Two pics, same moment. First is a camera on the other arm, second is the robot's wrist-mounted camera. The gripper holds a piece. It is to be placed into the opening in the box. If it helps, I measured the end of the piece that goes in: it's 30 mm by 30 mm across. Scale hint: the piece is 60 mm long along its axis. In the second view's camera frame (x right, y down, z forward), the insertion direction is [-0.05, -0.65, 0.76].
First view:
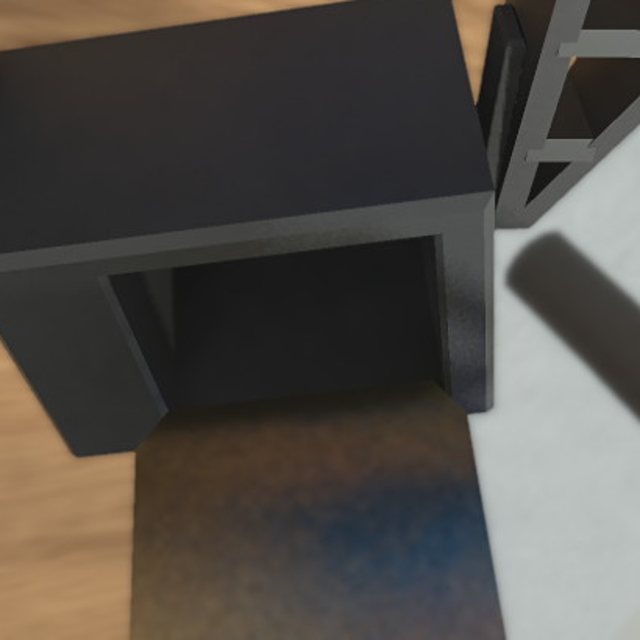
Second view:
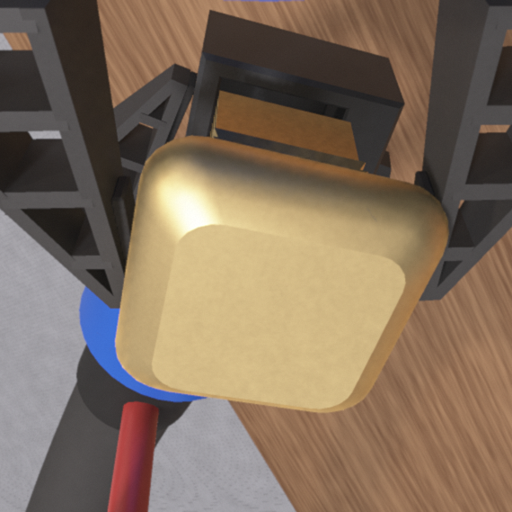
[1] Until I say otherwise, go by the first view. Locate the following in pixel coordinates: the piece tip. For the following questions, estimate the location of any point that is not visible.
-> (315, 453)

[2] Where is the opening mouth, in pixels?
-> (290, 346)

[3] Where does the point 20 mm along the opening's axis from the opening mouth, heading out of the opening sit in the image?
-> (303, 531)

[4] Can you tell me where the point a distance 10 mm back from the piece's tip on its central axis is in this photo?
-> (322, 549)

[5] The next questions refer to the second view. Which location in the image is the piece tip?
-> (269, 152)

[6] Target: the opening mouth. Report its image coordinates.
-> (269, 150)

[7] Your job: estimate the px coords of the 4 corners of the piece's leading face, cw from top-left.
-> (229, 93), (334, 119), (305, 204), (209, 184)

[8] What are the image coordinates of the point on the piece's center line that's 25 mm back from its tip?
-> (270, 212)

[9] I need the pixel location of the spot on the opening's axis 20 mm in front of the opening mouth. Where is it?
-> (270, 193)

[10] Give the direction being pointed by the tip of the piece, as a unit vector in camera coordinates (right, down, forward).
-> [-0.05, -0.64, 0.76]

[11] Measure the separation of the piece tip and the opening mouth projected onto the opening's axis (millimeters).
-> 9.9

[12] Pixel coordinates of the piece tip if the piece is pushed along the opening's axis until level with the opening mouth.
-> (269, 132)

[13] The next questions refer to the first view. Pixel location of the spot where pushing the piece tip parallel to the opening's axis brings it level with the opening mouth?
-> (308, 368)

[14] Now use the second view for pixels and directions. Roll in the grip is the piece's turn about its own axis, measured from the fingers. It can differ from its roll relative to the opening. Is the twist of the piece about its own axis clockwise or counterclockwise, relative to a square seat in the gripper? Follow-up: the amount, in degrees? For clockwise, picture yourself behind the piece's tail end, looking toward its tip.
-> 15.5 degrees clockwise

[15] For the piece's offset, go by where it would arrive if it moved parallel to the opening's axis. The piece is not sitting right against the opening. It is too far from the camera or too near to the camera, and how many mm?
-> Too near to the camera, by 5.1 mm.

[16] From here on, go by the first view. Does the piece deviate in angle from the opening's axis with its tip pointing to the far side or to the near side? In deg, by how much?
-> 0.4 degrees to the near side

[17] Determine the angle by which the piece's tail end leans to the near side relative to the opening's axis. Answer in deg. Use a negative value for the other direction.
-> -0.4
